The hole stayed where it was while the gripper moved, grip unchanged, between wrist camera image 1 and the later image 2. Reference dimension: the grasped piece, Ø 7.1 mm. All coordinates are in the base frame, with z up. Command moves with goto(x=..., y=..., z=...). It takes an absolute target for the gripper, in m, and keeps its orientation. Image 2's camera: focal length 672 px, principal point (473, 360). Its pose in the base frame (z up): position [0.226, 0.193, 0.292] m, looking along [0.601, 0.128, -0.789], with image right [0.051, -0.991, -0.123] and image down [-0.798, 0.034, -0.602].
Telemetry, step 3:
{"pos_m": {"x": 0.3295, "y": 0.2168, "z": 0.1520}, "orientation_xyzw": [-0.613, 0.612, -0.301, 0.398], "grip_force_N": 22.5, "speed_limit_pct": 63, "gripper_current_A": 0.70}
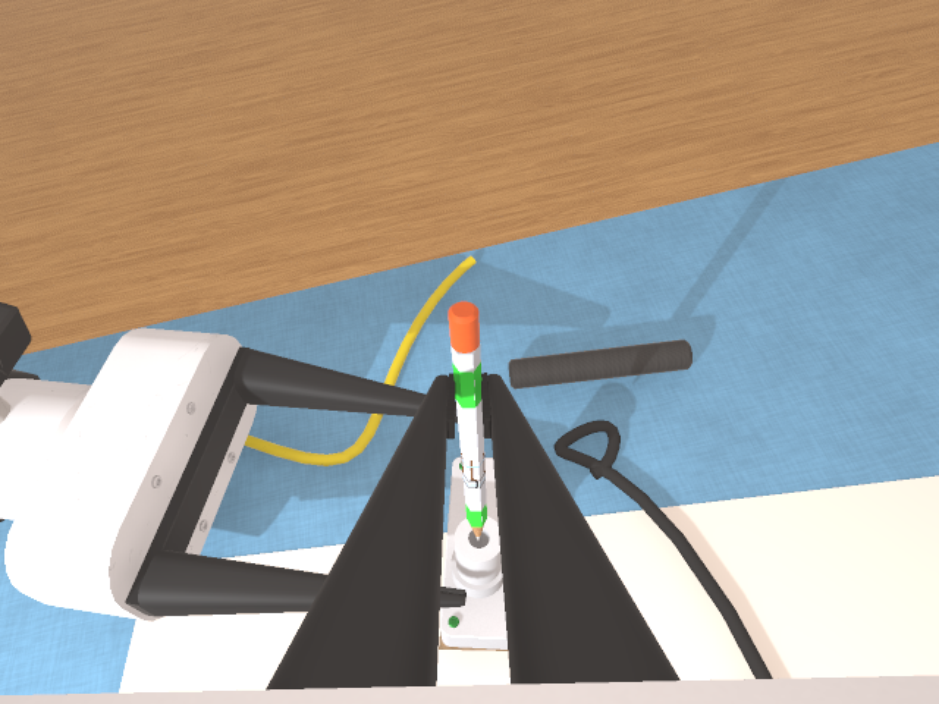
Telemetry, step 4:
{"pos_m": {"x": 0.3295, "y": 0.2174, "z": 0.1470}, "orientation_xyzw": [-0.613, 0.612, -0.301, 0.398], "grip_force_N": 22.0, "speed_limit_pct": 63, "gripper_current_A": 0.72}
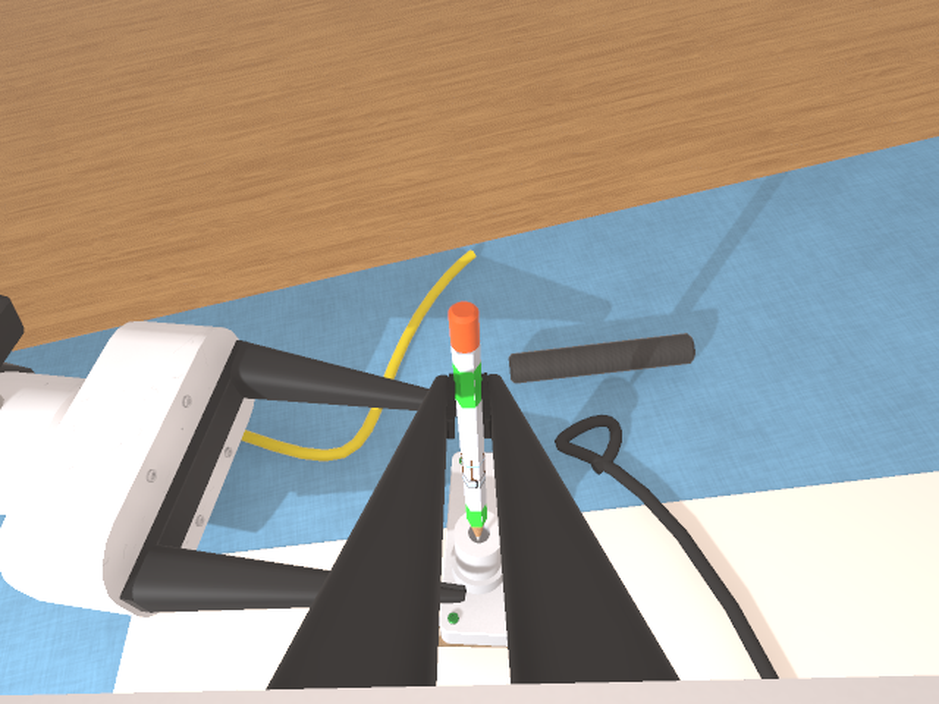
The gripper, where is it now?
{"x": 0.3295, "y": 0.2174, "z": 0.1470}

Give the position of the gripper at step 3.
{"x": 0.3295, "y": 0.2168, "z": 0.1520}
